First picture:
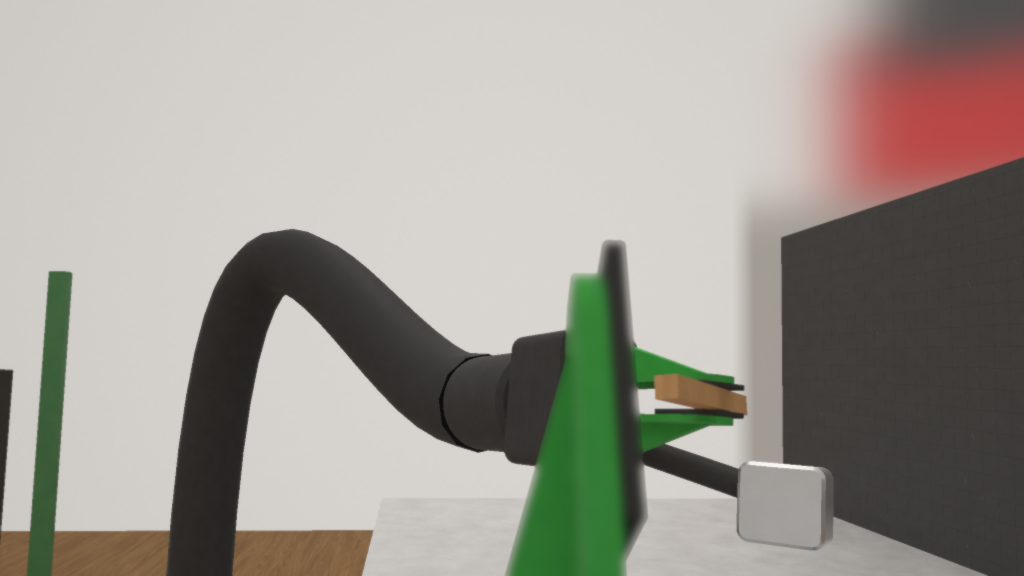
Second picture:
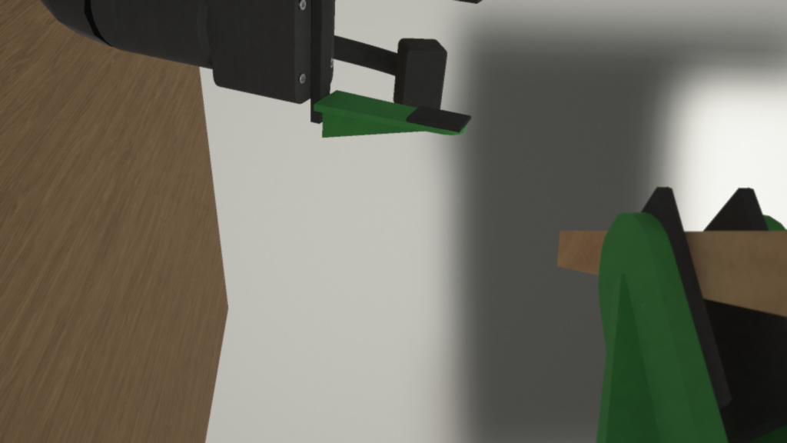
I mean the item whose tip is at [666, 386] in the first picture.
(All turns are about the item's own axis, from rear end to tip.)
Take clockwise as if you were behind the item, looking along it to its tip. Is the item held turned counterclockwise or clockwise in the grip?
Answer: clockwise
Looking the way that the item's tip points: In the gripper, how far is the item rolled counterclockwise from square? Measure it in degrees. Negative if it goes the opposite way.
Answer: -4.9
